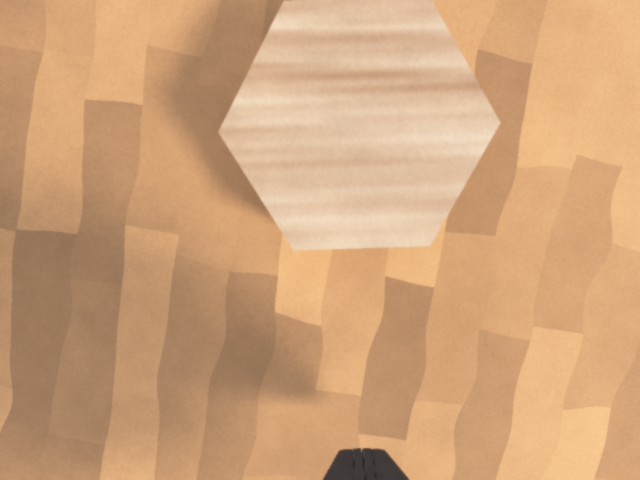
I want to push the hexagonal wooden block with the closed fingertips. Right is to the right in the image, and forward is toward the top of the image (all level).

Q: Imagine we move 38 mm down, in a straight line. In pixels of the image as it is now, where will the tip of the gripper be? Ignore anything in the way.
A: [352, 393]

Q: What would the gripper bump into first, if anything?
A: The table

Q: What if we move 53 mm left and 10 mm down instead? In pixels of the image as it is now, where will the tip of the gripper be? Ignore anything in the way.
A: [173, 435]

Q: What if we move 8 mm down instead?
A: [359, 439]

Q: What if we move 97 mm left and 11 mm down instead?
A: [22, 433]
